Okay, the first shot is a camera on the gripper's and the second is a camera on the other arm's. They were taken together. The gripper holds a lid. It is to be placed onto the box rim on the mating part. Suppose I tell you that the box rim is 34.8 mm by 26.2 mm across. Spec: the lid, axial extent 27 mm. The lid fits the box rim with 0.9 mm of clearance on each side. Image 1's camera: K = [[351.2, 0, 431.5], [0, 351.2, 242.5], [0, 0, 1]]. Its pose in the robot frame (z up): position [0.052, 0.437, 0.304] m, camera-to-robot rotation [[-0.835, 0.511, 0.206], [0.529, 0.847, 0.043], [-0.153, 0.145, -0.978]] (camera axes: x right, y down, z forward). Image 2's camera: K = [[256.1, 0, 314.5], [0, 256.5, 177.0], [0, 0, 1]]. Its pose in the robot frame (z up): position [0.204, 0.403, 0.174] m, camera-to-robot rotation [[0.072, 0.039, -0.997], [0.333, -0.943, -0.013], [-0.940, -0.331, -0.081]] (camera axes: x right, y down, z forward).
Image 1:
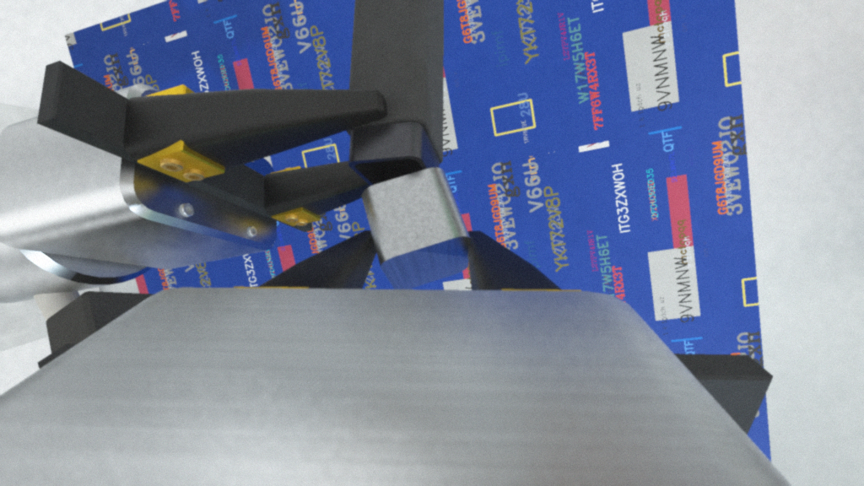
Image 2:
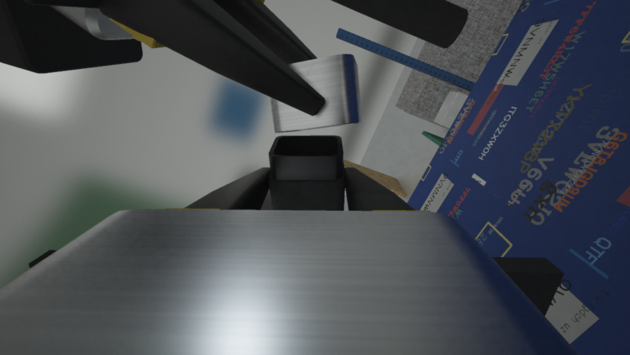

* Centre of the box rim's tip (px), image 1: (397, 178)
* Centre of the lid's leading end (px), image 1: (408, 203)
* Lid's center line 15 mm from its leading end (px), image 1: (419, 237)
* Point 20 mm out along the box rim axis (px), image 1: (395, 229)
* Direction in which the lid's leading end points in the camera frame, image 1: [-0.30, -0.88, 0.37]
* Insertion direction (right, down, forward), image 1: [0.01, -0.98, 0.20]
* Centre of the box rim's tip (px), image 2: (307, 145)
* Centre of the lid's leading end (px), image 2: (320, 127)
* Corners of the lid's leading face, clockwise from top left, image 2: (270, 133), (358, 122), (363, 123), (292, 131)
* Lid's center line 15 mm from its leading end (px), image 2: (316, 95)
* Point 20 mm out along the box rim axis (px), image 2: (305, 104)
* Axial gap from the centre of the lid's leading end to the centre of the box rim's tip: 7.9 mm
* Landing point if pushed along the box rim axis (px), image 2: (320, 143)
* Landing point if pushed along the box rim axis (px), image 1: (409, 184)
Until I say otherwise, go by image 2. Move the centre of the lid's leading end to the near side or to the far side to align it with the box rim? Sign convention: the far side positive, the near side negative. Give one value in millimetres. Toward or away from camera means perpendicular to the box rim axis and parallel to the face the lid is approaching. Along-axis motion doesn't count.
-2.2
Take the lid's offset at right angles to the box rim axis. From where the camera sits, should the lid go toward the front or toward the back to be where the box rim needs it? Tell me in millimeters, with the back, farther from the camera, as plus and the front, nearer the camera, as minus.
-2.2 mm
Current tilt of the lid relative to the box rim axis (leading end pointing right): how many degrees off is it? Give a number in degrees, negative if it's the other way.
+5
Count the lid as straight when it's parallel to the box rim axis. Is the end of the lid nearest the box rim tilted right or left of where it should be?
right
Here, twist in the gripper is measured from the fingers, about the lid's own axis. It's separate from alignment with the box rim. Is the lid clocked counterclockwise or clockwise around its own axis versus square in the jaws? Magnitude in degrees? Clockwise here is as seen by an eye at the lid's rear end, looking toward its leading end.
2 deg counterclockwise
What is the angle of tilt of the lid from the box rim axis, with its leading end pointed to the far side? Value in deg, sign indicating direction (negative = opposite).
-20
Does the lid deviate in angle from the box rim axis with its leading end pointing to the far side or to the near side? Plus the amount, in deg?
20 deg to the near side
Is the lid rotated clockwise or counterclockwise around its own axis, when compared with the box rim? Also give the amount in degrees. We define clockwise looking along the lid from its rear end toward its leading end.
11 deg clockwise
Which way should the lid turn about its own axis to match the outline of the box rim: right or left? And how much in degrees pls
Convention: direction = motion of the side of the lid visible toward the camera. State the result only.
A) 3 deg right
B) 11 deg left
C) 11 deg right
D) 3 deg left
C
